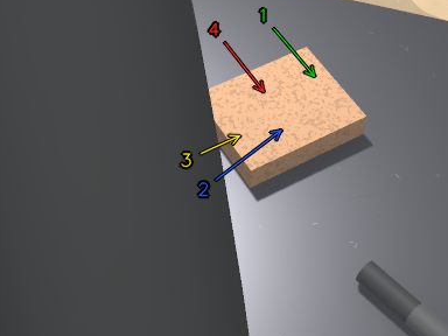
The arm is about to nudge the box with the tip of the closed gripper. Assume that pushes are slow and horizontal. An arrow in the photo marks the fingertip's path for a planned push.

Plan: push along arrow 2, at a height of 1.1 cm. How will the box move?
It slides, and turns counterclockwise by about 15° (seen from above).
